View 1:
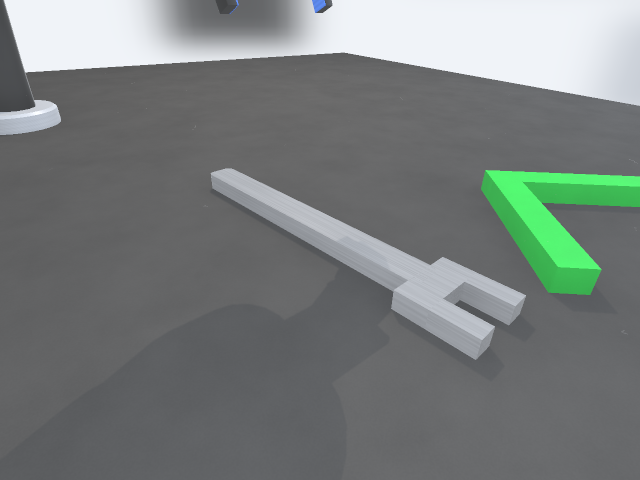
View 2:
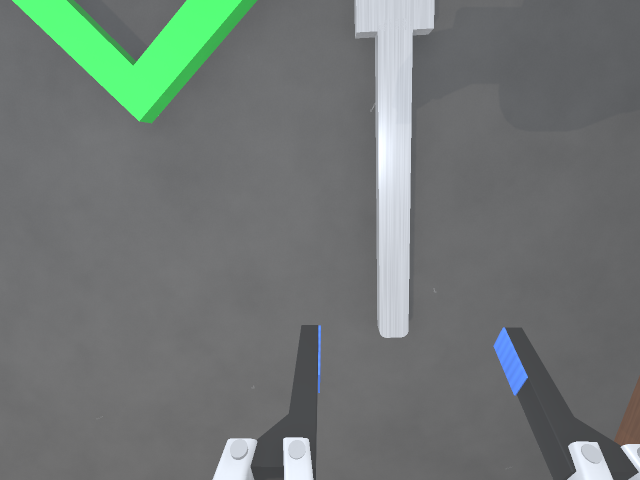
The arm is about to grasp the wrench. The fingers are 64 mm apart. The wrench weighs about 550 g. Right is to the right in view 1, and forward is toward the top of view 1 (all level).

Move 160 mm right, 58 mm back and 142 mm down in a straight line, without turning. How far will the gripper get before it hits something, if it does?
About 180 mm
